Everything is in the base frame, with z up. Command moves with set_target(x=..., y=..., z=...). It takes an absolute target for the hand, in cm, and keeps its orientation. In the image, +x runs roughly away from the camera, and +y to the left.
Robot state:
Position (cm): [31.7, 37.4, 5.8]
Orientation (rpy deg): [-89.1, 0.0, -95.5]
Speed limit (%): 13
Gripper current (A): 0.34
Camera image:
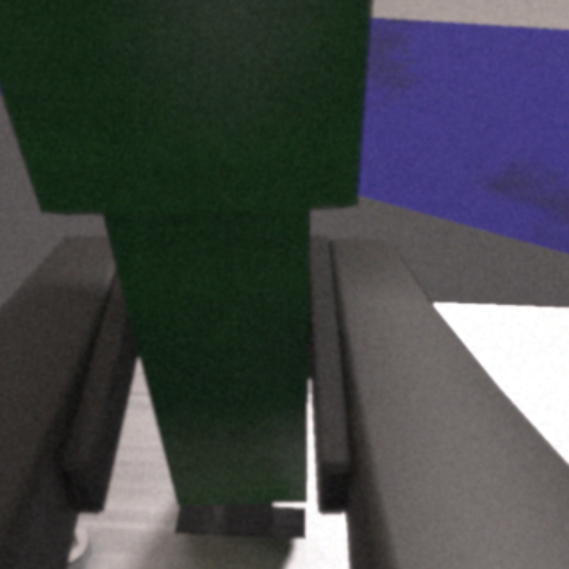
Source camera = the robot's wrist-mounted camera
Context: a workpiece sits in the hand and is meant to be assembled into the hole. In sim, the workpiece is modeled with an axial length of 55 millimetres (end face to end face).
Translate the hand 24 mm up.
set_target(x=31.7, y=37.4, z=8.2)
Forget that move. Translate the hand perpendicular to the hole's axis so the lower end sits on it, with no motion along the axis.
set_target(x=31.5, y=37.4, z=5.8)
